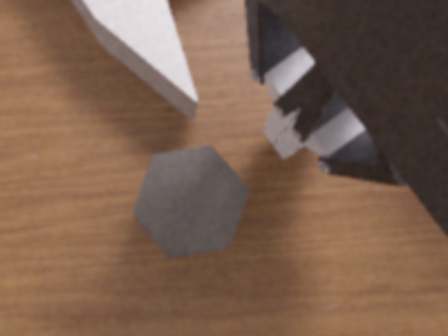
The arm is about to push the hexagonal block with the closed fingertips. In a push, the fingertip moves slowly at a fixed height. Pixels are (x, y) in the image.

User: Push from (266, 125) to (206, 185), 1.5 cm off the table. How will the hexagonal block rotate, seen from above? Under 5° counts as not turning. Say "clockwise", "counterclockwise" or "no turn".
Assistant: no turn
